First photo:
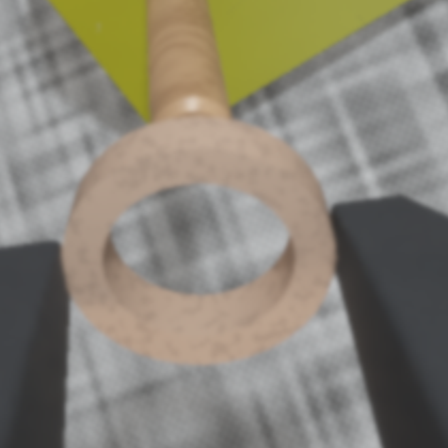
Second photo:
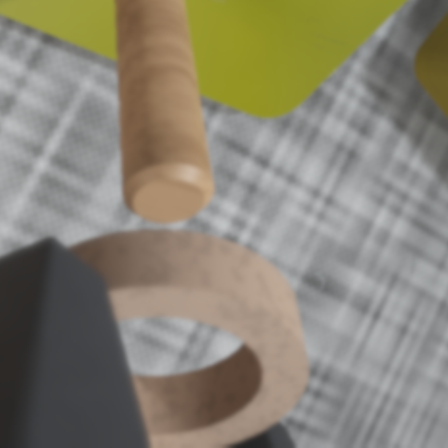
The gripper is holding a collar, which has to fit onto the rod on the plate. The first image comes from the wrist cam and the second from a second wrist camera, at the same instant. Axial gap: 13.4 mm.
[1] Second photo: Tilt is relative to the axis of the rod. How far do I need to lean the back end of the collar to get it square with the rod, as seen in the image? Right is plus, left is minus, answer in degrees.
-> 3°
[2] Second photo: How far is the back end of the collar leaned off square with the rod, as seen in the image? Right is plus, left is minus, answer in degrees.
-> -3°
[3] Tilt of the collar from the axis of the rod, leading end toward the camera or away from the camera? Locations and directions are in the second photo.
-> away
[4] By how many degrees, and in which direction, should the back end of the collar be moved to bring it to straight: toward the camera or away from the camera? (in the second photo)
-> 5°, away from the camera
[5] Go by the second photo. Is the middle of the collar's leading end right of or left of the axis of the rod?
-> left
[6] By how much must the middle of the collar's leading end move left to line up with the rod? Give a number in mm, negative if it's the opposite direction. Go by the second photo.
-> -2.7
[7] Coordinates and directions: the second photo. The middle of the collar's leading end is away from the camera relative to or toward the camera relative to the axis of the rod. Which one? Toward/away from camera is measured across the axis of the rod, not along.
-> away
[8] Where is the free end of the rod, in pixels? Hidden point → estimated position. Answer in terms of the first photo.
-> (193,139)
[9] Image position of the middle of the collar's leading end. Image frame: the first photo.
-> (200,225)
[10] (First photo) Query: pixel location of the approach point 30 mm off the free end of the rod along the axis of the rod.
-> (214,312)
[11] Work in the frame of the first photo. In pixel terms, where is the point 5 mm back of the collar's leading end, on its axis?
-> (199,255)
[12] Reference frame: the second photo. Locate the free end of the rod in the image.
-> (169,202)
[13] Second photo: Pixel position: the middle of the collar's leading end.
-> (153,320)
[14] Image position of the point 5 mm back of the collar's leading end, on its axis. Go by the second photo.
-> (154,368)
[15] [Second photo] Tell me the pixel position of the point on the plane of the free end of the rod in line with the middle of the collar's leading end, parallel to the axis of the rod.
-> (146,209)
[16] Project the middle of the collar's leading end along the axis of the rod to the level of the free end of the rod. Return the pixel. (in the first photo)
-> (192,158)
